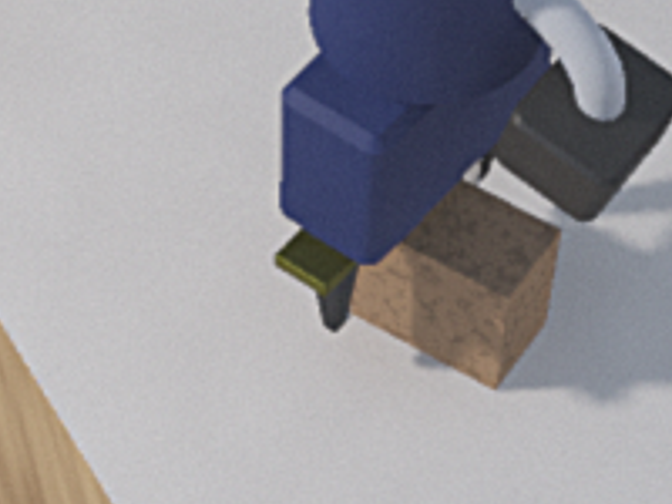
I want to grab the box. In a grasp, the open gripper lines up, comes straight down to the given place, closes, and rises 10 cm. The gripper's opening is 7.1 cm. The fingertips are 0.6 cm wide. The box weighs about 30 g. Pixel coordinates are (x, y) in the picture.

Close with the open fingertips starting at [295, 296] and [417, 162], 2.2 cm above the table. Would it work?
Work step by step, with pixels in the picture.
Way in: clear.
The fingers overlap it by 3.0 cm from their tips.
Width at the pads: 3.3 cm
Once gripped, the pads press on it head-on.
Weight: about 30 g
Center of mass: [440, 265], 3.3 cm horizontally from the middle of where it's gripped
The pads can hold that.
Answer: Yes
